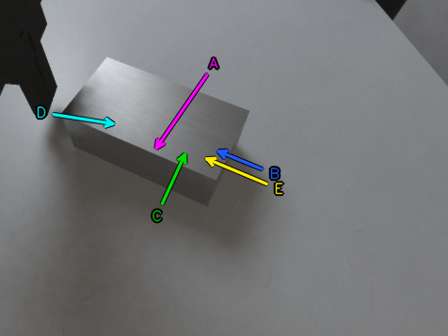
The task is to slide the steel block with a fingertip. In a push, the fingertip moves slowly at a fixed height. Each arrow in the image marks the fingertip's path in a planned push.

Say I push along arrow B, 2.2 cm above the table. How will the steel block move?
It slides along with almost no turn.
